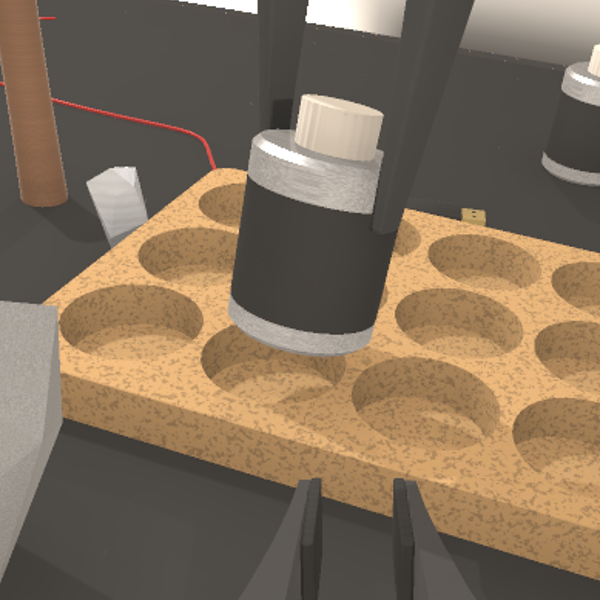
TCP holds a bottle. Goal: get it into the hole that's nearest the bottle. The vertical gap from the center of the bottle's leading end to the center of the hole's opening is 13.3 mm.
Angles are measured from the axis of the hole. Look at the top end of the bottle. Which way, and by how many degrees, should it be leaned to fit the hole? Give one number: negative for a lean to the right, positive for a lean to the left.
+7°

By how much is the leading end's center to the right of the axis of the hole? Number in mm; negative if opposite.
8

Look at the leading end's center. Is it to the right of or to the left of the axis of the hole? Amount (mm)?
Right, 8 mm

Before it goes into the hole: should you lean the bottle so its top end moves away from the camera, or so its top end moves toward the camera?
toward

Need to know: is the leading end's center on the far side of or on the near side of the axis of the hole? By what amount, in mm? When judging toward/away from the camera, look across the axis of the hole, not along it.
0 mm

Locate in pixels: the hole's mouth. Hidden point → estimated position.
(274, 358)

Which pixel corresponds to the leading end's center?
(299, 326)

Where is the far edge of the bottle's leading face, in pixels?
(298, 303)

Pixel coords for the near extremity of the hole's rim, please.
(270, 403)

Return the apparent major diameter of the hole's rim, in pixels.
145 px

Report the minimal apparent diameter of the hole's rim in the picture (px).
84 px

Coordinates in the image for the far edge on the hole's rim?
(277, 319)

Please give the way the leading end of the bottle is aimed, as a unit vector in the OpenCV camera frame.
[-0.21, 0.85, 0.49]

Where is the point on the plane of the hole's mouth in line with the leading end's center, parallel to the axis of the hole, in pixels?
(297, 360)

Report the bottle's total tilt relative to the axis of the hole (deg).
12°
